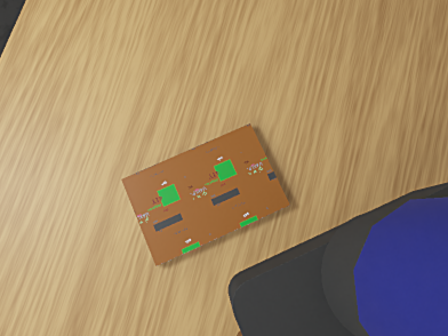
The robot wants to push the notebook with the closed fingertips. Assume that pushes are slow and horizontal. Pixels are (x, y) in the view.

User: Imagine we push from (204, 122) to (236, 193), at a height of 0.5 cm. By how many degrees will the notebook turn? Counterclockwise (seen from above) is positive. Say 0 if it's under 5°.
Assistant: -29
